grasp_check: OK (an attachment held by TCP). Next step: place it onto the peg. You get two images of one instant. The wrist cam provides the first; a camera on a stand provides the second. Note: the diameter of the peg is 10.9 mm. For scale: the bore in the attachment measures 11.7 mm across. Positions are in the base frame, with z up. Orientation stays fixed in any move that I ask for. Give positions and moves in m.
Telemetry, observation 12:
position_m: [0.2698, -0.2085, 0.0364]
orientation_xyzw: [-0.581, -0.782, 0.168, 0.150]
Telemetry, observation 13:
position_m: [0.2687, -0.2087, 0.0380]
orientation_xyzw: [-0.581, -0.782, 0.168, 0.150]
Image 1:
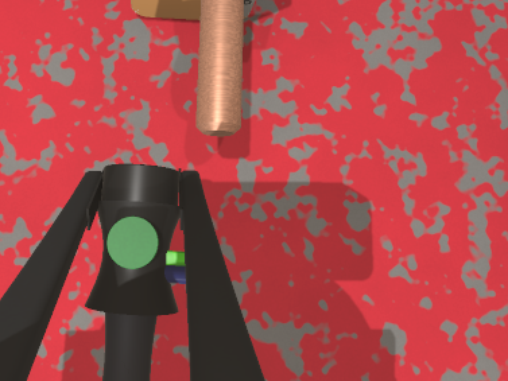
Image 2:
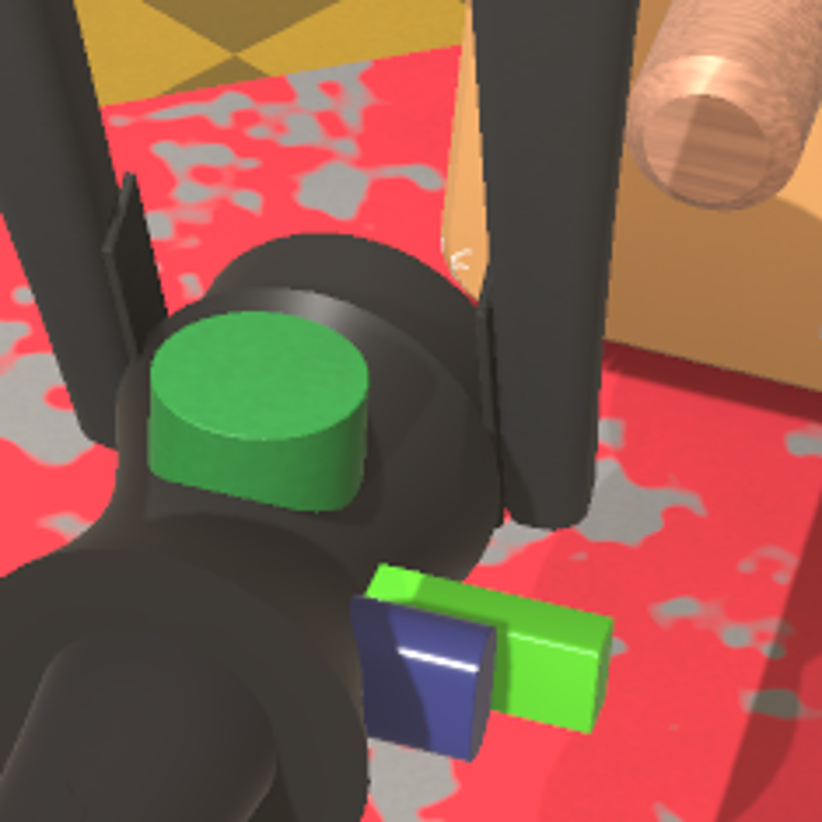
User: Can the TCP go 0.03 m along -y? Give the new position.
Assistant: [0.2687, -0.2387, 0.0380]
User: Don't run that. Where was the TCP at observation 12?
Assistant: [0.2698, -0.2085, 0.0364]
